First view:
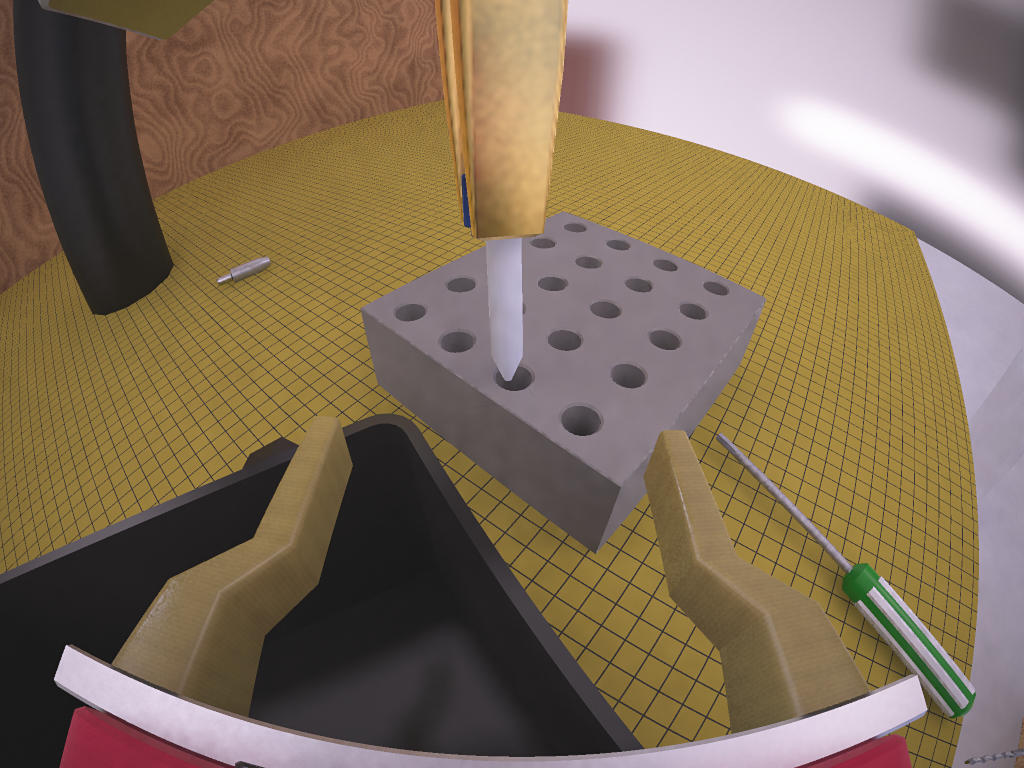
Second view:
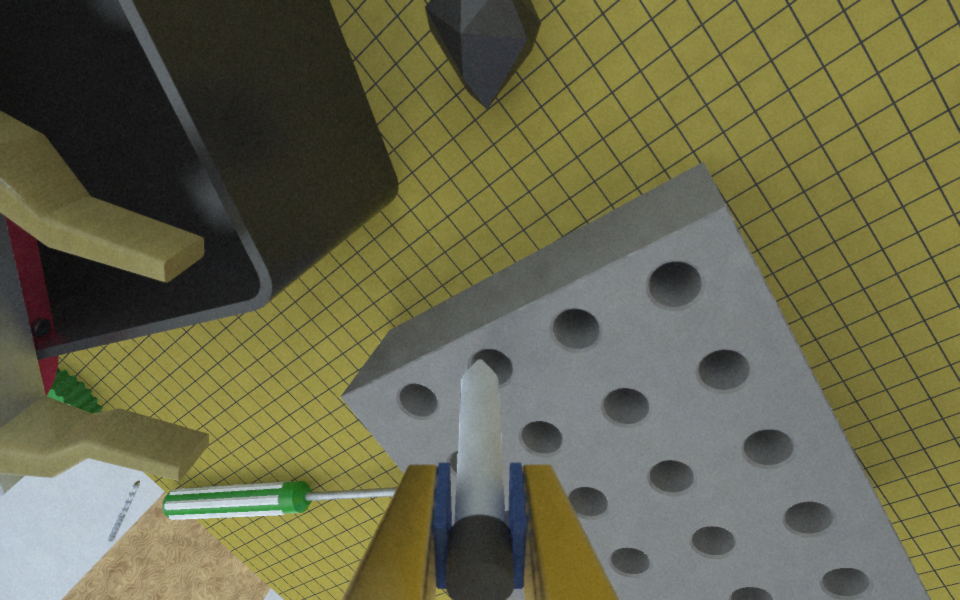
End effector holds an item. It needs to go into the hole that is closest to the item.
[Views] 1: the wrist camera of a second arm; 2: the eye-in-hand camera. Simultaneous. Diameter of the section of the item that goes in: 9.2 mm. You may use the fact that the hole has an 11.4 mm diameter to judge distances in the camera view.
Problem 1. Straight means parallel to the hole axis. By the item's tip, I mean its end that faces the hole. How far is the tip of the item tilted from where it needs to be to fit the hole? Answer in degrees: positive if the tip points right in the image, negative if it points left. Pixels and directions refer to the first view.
+3°
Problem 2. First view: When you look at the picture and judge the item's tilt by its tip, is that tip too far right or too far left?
The tip is too far right.
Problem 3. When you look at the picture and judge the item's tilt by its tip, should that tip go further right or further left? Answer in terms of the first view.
The tip should go further left.
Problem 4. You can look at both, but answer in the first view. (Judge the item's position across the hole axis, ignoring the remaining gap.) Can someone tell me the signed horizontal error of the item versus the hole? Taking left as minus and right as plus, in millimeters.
-1.8 mm
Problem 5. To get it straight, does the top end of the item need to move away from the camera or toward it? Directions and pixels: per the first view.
Toward
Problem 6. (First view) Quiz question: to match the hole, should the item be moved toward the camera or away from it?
Away from it
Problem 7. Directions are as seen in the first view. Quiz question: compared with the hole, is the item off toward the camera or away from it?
Toward it
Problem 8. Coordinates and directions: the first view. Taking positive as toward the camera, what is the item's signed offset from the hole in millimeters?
+3.1 mm
